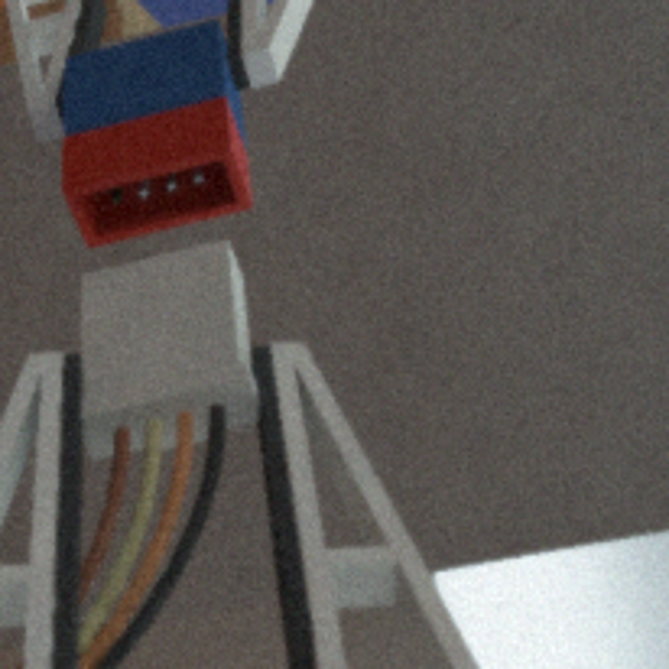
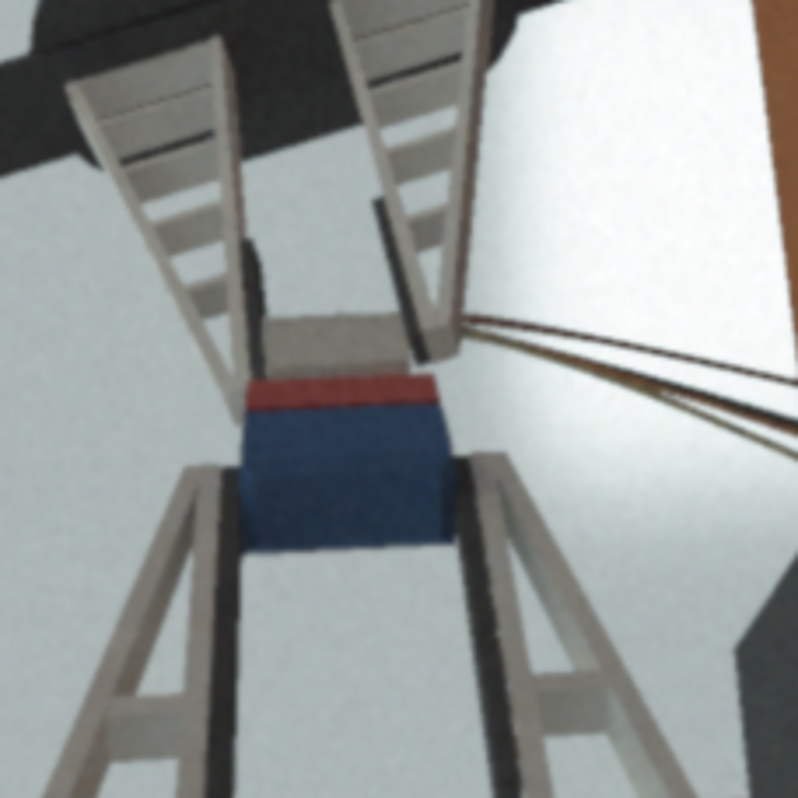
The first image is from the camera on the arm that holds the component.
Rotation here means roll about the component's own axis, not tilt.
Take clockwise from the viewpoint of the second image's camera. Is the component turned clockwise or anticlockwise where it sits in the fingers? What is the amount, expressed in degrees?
Clockwise, 16°

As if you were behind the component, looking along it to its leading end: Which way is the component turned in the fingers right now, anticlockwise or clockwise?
Anticlockwise

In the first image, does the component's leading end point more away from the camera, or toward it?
Away
